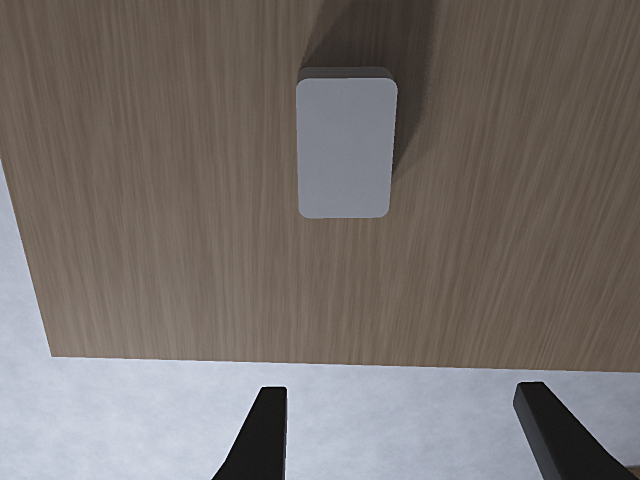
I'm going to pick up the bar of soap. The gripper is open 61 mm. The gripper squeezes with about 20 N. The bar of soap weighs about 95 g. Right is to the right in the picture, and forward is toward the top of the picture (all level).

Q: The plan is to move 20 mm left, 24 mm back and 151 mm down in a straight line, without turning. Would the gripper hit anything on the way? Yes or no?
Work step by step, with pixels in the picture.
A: Path of the gripper's tip: [401, 395] to [317, 211]
Height above the table: 219 mm to 68 mm
Nothing is in the way.
Answer: No
